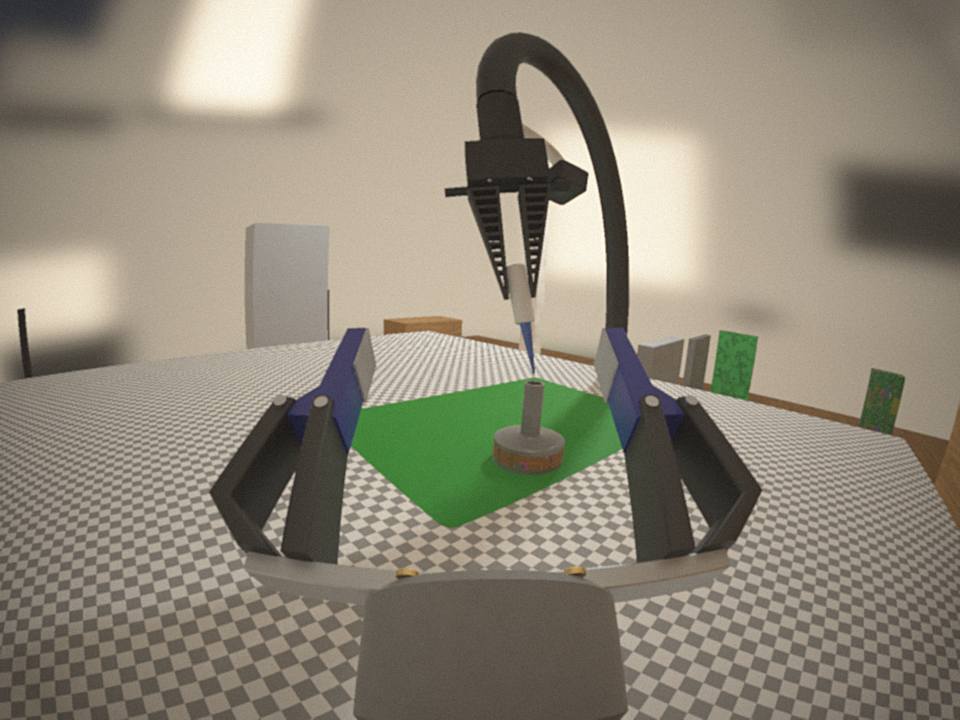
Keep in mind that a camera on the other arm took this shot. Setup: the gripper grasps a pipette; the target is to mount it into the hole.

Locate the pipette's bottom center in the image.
(534,374)
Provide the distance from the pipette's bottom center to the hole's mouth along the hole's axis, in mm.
7 mm
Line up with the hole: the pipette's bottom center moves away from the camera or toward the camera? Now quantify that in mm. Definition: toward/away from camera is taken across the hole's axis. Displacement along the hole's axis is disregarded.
Can't tell exactly from this view: probably between 14 mm toward and 0 mm. I'd look again from closer, or from another side.
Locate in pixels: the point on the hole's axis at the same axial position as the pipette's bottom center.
(535,375)
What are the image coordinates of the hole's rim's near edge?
(534,385)
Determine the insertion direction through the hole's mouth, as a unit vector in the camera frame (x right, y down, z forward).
[-0.05, 0.98, 0.21]
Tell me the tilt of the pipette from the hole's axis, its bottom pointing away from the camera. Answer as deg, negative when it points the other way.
-12.6
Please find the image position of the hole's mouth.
(534,383)
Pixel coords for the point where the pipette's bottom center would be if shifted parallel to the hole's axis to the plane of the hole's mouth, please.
(533,382)
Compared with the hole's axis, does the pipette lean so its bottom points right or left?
right
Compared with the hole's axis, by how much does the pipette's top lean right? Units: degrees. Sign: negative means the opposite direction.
-14.3
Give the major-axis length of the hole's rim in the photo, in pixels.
15 px
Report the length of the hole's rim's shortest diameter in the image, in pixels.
4 px
